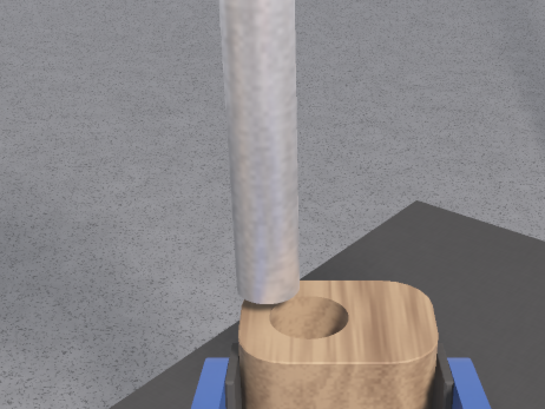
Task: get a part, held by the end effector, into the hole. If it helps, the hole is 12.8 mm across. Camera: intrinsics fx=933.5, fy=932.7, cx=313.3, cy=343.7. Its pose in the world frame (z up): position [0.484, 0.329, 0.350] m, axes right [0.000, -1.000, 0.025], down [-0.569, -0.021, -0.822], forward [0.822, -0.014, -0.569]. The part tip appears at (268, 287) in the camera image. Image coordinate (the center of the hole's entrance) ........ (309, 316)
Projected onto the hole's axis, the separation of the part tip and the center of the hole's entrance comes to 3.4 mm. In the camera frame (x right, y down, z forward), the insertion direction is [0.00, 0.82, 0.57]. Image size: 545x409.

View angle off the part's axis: 58°
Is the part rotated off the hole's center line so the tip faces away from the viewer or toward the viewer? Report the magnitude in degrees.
Away, 1°
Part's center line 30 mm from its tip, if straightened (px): (262, 108)
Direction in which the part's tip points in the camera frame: [0.01, 0.81, 0.58]
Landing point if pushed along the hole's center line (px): (268, 305)
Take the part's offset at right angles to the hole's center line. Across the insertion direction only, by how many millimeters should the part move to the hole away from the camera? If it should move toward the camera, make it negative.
-3.8 mm
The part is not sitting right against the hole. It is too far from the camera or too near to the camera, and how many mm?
Too far from the camera, by 3.8 mm.
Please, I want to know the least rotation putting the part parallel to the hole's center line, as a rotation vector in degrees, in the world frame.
[0, 1, 0]
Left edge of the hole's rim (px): (269, 317)
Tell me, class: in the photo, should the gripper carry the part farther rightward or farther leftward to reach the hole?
It should carry it farther rightward.
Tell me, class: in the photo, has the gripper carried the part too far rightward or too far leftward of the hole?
It has carried it too far leftward.
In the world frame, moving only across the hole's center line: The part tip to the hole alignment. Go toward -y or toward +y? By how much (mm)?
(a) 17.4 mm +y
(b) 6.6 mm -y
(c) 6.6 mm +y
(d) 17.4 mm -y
b
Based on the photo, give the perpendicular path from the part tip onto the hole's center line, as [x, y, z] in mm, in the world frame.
[-3.6, -6.6, 0.2]
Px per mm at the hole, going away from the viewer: 3.4
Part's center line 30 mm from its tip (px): (261, 109)
